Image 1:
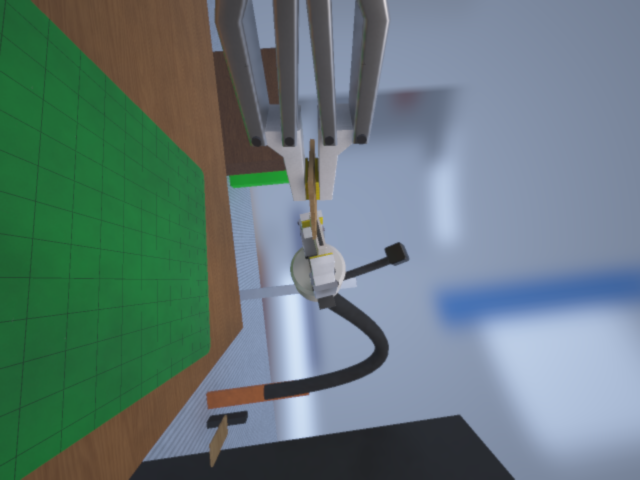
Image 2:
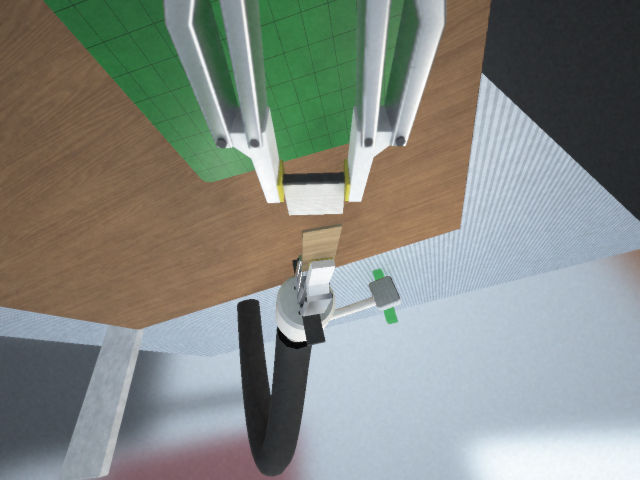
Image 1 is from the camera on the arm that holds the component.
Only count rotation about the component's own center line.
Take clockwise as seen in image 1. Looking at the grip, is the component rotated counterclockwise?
no

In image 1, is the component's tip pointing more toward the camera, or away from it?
away

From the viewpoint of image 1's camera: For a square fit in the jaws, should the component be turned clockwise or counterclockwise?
counterclockwise

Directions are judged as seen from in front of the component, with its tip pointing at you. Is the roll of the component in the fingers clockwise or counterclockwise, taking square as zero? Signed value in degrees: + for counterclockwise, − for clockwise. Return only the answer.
3
